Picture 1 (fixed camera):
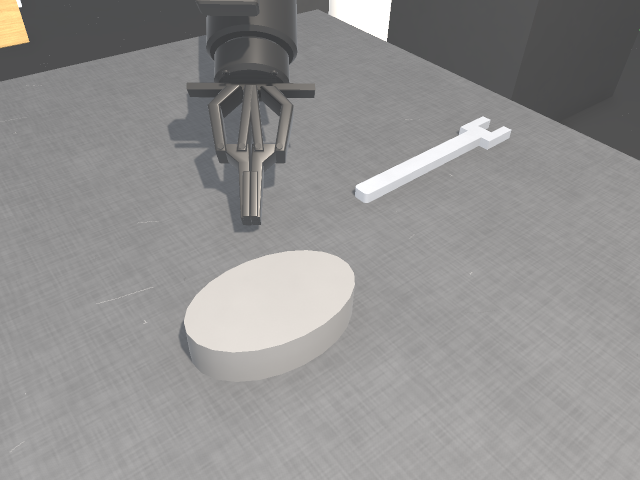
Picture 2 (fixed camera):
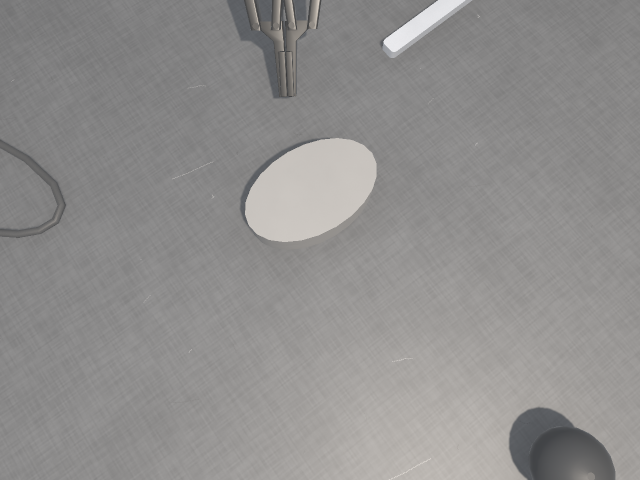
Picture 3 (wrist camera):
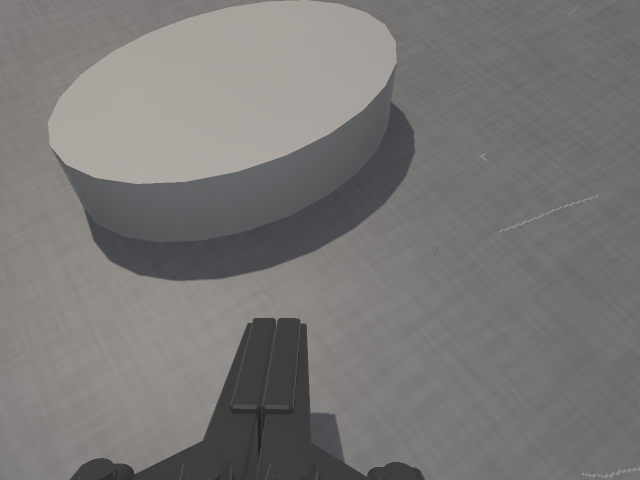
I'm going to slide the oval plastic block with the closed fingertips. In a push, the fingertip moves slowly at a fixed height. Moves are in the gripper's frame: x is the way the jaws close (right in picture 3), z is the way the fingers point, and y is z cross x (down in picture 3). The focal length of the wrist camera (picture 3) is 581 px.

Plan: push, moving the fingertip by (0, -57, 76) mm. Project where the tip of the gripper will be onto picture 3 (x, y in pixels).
(294, 84)

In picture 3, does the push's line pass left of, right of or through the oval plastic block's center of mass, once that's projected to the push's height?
Right of it

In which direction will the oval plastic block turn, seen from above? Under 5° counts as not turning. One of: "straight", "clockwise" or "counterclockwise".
counterclockwise
